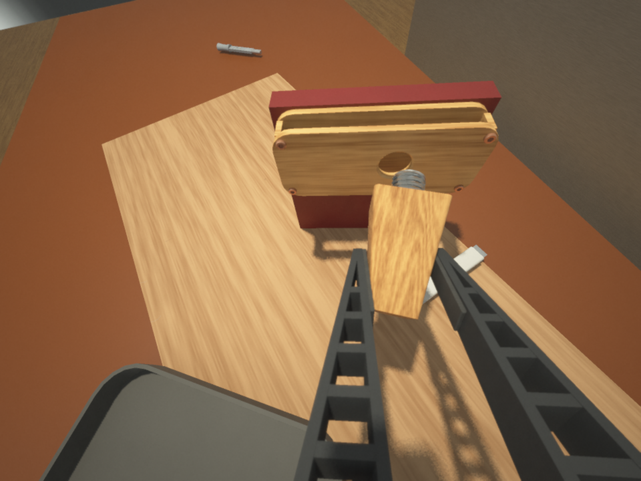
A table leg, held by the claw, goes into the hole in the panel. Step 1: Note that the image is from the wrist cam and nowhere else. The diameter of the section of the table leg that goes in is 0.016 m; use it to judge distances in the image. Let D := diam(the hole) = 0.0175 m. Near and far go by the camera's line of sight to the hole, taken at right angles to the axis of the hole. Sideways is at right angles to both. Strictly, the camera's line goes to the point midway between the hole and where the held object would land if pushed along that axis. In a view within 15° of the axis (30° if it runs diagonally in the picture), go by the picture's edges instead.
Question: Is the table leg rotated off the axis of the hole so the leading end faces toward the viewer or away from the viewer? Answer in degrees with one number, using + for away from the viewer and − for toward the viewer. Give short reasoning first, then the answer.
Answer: If it were straight, the table leg would be seen about 49° from end-on
It's seen about 58° from end-on
Its back end leans 58 - 49 = 9° away from the viewer, so its leading end points toward the viewer
Final answer: -9
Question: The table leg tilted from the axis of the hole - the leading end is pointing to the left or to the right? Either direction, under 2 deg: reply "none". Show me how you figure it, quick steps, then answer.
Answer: Leading end at [409, 178]
50 mm back along its center line: [394, 277]
If it were straight, that would be at [426, 273]
The difference has a component of 32.5 px to the left
At about 2.52 px/mm, that's 32.5 / 2.52 = 12.9 mm
Its back end leans asin(12.9 / 50) = 15° that way, so its leading end points to the right
Final answer: right
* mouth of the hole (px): [395, 166]
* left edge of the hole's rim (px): [378, 170]
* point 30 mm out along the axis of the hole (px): [402, 212]
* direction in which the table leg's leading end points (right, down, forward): [0.22, -0.94, 0.26]
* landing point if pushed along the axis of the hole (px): [405, 160]
